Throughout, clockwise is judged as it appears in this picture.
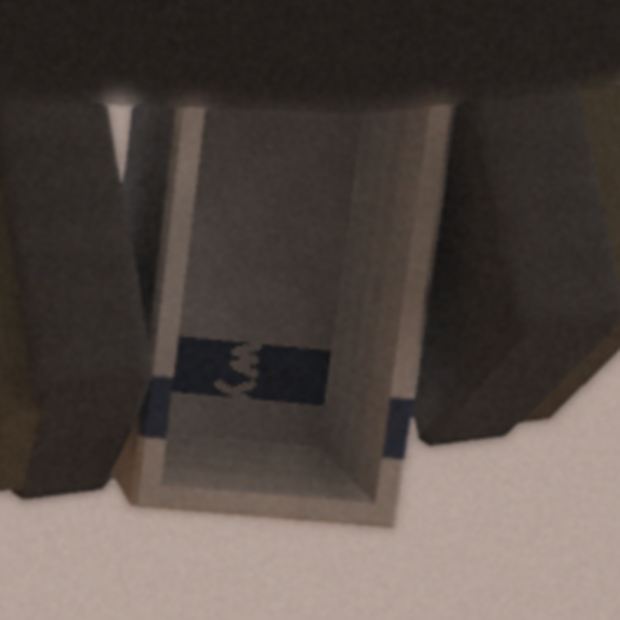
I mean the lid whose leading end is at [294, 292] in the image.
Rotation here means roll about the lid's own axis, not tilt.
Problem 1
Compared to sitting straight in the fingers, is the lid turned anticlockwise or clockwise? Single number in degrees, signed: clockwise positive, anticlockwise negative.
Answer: 12
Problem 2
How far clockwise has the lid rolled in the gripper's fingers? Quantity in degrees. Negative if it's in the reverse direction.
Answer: 12
